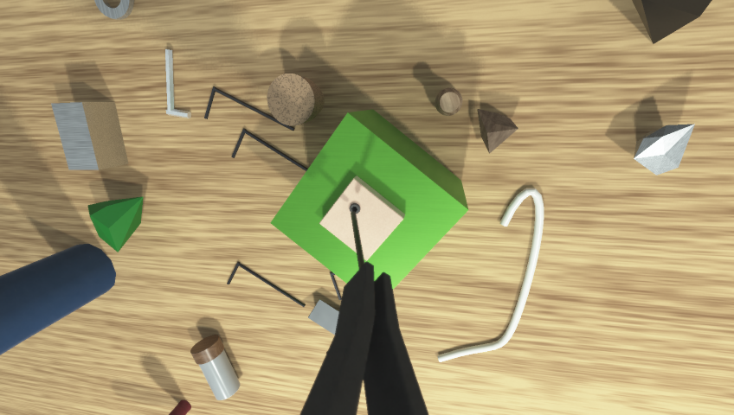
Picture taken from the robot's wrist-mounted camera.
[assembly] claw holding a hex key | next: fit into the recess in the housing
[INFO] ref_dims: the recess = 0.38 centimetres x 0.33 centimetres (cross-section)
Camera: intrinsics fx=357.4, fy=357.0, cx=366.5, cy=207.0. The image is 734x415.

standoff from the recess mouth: 8.0 mm
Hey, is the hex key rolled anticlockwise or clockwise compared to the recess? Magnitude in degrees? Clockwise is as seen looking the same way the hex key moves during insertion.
Unclear from this view: somewhere between 10 degrees clockwise and 36 degrees anticlockwise. I'd look again from closer, or from another side.
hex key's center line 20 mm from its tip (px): (356, 232)
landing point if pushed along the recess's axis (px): (356, 209)
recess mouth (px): (354, 209)
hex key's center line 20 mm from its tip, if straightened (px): (344, 224)
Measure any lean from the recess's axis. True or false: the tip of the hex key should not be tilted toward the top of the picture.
True
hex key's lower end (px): (353, 213)
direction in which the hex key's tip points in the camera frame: [-0.11, -0.48, 0.87]
